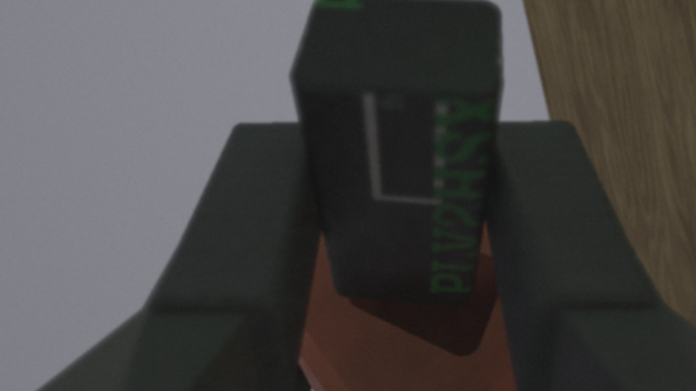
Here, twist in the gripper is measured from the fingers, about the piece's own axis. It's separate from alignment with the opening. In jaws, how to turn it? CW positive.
-6°
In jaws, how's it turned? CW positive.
+6°
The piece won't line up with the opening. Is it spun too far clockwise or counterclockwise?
It's spun 21° too far counterclockwise.
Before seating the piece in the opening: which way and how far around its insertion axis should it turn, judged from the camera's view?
clockwise 21°
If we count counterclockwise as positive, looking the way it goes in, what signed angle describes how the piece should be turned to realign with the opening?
-21°
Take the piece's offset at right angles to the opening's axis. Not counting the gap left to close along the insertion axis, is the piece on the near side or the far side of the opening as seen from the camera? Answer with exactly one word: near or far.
far
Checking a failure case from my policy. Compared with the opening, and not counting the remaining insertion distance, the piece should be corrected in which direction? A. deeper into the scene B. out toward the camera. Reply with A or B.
B
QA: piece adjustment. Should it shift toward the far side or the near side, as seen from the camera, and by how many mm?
Near side, 1 mm
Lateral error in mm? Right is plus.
-2 mm
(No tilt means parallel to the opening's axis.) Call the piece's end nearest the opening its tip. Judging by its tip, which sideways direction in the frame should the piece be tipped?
Right
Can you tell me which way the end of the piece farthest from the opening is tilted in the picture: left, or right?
Right
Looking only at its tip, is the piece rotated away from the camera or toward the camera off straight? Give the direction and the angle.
Away from the camera, 3°
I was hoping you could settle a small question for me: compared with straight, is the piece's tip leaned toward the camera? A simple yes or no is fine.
No
